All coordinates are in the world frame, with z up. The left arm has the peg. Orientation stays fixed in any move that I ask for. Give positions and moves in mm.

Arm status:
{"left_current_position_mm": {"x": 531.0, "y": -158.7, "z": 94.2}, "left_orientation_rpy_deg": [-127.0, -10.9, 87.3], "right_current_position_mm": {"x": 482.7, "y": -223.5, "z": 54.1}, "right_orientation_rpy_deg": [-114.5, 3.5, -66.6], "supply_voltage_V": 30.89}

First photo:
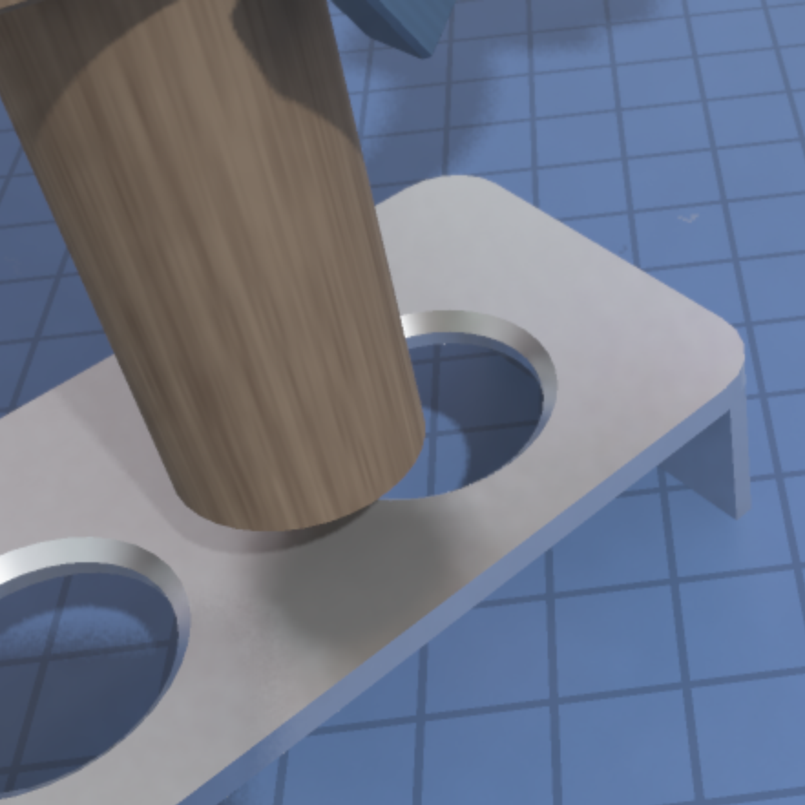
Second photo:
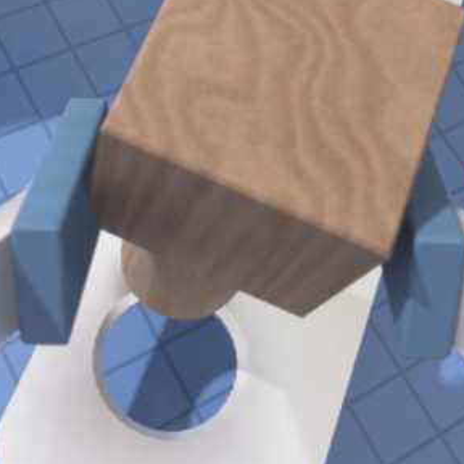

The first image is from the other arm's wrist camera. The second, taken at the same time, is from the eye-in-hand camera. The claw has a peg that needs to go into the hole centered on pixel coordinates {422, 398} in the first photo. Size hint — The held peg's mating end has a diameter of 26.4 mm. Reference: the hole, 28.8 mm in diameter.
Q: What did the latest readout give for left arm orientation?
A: [-127.0, -10.9, 87.3]

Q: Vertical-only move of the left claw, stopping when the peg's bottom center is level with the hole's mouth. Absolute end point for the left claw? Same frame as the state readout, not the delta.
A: {"x": 531.0, "y": -158.7, "z": 83.9}

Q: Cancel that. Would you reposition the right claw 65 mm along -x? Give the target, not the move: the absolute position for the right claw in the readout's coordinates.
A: {"x": 417.7, "y": -223.5, "z": 54.1}
